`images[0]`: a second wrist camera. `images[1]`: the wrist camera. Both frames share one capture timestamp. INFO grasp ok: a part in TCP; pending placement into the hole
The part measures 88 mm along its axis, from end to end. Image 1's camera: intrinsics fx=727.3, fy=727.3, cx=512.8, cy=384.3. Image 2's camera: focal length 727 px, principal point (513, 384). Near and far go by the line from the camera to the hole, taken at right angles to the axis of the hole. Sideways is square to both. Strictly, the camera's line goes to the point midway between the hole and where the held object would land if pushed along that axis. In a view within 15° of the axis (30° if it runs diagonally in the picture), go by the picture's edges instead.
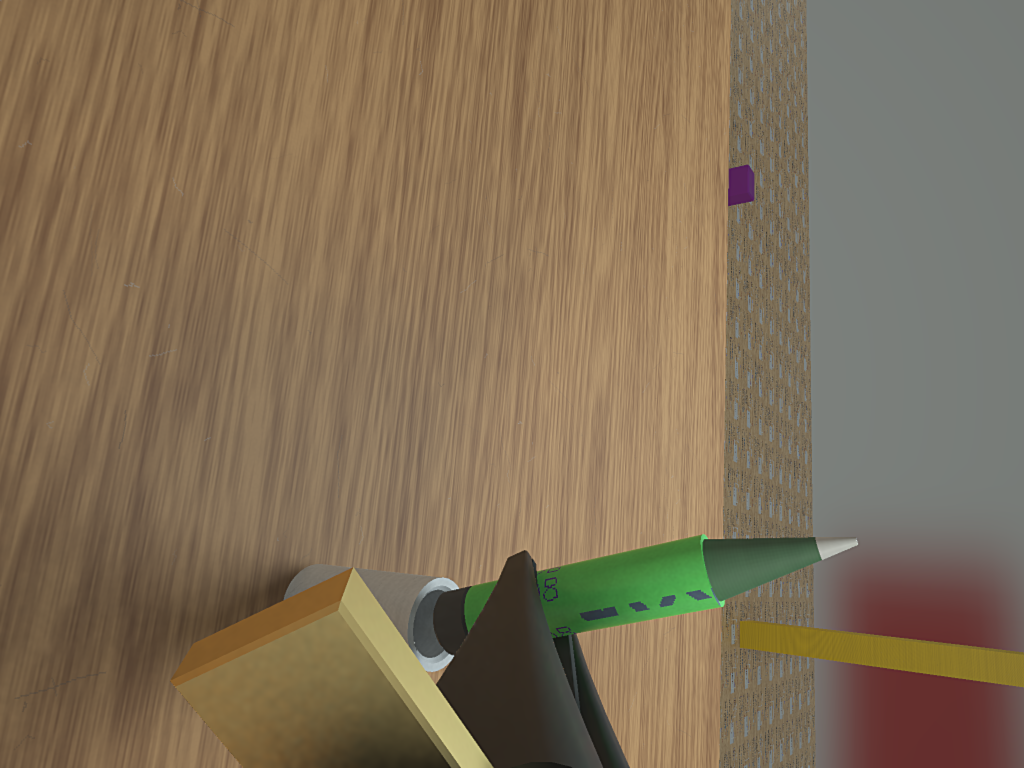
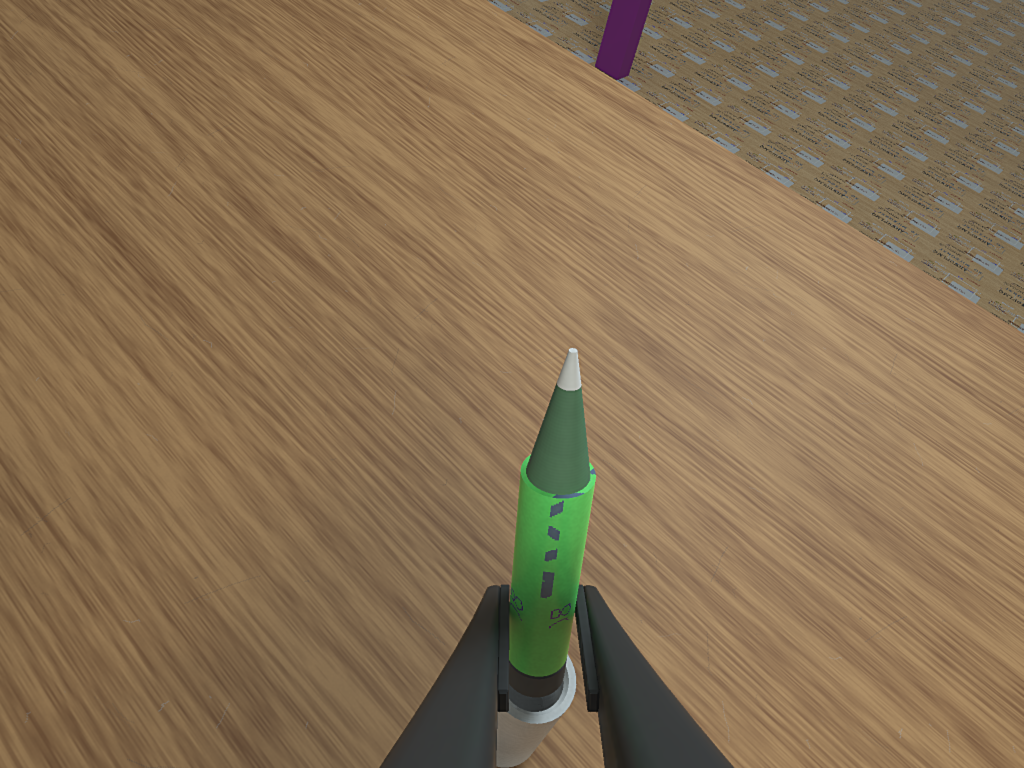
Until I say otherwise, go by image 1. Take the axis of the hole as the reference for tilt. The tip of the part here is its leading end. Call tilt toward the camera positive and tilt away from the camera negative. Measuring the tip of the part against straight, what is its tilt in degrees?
+5°
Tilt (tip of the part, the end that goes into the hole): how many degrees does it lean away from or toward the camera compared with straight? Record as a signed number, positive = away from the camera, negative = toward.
-5°
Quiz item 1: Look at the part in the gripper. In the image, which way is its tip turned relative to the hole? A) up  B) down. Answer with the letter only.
B
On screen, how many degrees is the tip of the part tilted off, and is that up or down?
16°, down
